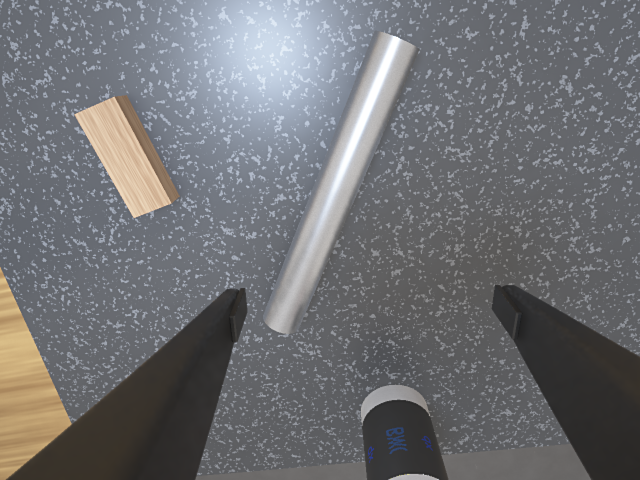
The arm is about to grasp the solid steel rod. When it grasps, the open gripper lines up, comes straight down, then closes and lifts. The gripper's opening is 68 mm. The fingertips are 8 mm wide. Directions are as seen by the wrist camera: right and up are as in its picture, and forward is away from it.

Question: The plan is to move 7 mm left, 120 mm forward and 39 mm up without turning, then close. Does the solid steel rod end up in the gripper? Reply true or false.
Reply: false

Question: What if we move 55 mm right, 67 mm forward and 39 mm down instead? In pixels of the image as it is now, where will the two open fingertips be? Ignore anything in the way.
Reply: (398, 368) and (556, 367)

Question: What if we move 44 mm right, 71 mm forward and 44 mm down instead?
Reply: (372, 376) and (526, 375)

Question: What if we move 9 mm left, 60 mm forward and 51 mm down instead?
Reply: (249, 401) and (411, 400)
